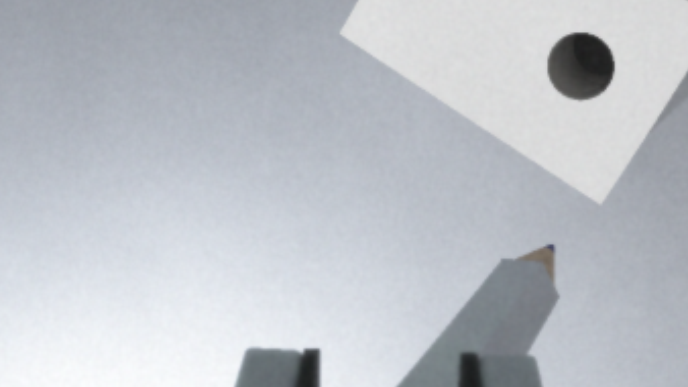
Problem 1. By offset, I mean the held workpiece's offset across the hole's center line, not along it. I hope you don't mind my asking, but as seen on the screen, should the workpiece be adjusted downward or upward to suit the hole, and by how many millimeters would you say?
Upward, 24 mm
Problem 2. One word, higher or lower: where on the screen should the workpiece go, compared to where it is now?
higher
